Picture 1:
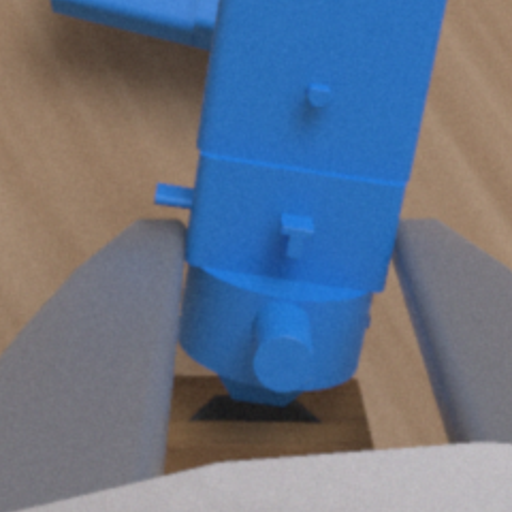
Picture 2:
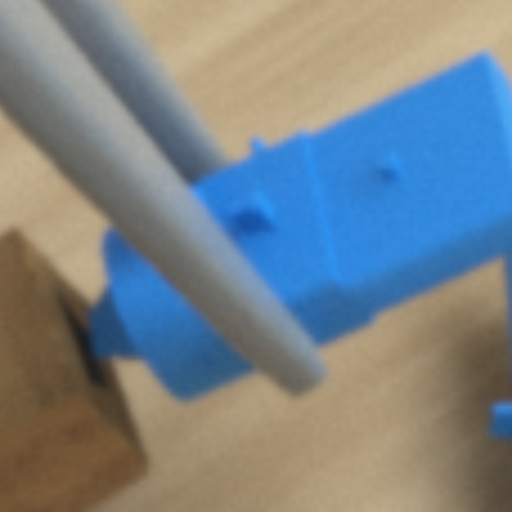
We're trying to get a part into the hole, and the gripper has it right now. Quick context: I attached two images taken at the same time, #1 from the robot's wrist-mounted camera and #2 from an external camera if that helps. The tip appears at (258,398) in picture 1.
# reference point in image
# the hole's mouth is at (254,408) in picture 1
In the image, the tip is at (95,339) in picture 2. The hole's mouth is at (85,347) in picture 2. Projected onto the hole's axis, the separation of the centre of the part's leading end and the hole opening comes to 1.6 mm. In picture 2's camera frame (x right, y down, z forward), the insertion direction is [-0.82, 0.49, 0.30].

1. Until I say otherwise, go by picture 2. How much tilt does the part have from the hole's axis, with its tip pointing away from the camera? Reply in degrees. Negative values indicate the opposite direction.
+4.4
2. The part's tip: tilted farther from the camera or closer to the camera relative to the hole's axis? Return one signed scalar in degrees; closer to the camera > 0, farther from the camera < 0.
-4.4
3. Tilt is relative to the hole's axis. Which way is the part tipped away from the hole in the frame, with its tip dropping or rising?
rising
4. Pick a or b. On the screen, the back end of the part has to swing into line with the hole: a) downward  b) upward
b
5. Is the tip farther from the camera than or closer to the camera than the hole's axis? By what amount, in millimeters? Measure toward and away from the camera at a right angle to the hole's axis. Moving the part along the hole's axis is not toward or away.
0.6 mm closer
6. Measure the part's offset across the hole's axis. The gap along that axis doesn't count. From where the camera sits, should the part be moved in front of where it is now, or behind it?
behind
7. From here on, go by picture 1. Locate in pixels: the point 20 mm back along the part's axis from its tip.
(287,241)
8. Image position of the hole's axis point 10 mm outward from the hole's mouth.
(257,331)
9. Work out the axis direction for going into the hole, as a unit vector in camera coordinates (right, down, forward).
[-0.03, 0.95, 0.31]
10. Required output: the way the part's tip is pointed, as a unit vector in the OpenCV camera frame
[-0.16, 0.94, 0.29]
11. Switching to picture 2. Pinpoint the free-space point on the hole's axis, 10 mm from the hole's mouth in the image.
(161,301)
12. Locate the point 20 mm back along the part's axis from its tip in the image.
(256,264)
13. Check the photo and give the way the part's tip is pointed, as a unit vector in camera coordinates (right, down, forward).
[-0.84, 0.39, 0.37]
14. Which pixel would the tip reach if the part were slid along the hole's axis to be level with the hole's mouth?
(83,347)
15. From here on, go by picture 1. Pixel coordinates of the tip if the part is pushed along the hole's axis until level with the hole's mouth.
(257,410)
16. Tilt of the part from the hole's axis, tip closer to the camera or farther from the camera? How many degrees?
1.3° closer
